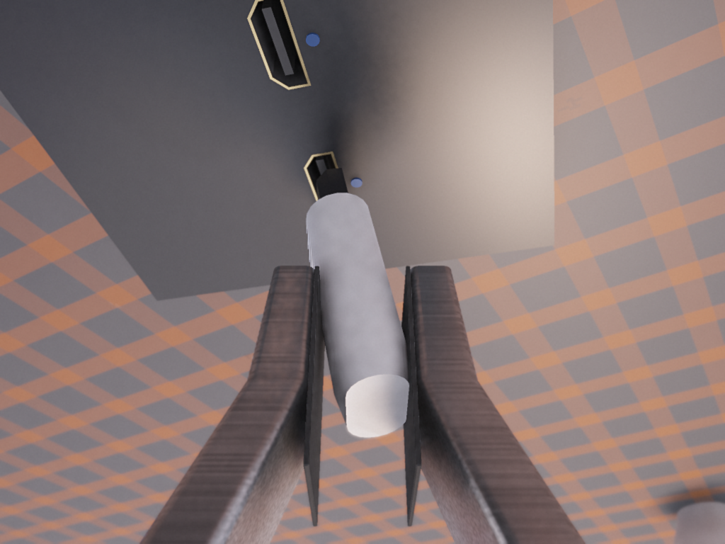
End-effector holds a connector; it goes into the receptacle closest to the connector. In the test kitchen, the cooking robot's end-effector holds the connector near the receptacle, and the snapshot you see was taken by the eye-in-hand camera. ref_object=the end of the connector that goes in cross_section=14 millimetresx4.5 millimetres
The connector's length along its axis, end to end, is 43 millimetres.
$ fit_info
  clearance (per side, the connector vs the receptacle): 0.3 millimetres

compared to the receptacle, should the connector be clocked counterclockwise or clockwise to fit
counterclockwise
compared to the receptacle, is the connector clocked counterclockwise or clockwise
clockwise
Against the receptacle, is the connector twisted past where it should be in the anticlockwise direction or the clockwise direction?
clockwise
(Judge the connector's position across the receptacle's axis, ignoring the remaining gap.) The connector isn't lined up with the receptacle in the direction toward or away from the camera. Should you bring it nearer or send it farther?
Nearer
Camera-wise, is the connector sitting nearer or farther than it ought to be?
farther
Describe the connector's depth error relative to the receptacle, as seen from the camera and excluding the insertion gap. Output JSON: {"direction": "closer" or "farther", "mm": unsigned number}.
{"direction": "farther", "mm": 1.3}
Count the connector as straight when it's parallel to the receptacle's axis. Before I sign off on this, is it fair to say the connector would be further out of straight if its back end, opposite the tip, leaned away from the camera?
No
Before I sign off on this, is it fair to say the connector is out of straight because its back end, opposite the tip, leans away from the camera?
No
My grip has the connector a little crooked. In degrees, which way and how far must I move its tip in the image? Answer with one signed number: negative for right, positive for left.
-10°
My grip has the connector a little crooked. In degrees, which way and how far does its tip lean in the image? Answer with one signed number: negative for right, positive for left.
10°
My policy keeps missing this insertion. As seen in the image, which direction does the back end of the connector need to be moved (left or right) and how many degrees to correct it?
Left, 10 degrees
